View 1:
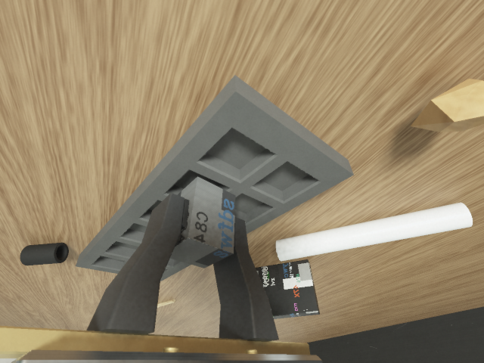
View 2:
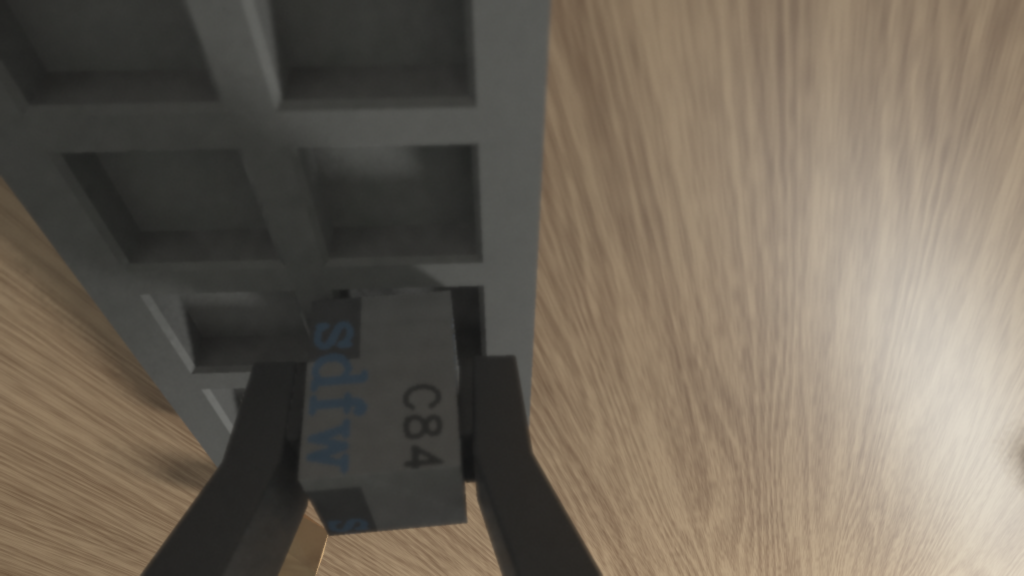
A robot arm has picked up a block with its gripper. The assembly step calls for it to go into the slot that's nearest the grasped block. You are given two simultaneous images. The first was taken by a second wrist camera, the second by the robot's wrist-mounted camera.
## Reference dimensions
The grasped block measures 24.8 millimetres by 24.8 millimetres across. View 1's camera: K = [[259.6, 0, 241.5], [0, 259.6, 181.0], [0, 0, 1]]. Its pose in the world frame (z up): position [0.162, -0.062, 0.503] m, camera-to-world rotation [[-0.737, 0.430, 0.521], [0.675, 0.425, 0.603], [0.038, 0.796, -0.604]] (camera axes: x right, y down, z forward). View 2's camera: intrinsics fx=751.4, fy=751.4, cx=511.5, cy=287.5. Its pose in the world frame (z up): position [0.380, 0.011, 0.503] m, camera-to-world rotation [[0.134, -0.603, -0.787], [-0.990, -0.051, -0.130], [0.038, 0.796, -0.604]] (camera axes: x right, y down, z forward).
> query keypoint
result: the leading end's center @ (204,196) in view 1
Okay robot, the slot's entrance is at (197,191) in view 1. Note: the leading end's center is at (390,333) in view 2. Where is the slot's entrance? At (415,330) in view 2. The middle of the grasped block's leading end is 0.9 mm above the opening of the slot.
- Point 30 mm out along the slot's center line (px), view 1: (193,243)
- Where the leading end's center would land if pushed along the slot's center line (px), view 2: (390,329)
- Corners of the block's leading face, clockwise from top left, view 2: (312,300), (450,290), (457,362), (337,371)
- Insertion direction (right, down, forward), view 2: [-0.04, -0.80, 0.60]
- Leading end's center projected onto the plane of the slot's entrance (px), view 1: (204,195)
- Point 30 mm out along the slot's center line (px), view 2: (408,475)
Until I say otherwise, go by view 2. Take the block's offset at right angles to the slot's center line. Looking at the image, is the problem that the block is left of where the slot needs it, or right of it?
It's left of it.
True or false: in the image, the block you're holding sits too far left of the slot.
True
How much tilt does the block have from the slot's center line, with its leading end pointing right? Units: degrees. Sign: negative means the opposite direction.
-3
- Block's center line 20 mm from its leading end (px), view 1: (200,228)
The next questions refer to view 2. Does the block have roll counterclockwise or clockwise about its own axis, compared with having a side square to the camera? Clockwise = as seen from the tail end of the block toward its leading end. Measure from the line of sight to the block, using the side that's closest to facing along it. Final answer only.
Counterclockwise
